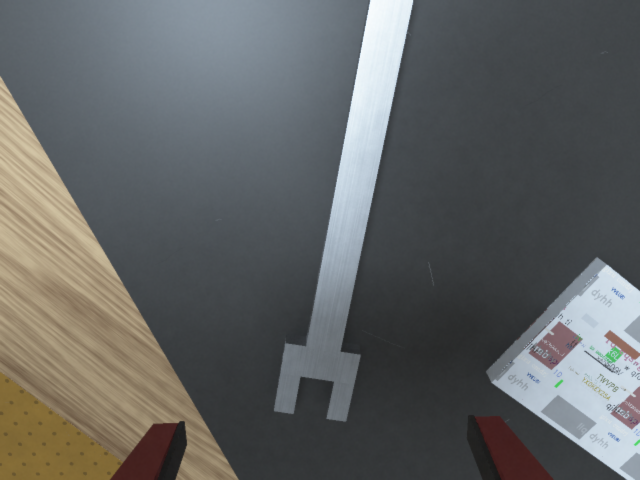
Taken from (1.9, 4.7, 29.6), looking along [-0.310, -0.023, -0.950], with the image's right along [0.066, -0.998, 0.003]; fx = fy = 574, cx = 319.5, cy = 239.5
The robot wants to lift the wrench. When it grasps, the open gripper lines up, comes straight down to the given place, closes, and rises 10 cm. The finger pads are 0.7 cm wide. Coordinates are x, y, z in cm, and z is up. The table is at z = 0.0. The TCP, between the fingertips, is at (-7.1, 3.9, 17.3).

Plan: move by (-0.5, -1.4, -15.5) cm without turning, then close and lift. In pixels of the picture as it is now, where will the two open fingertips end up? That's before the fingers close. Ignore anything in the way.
(279, 252) and (417, 249)

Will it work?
No.
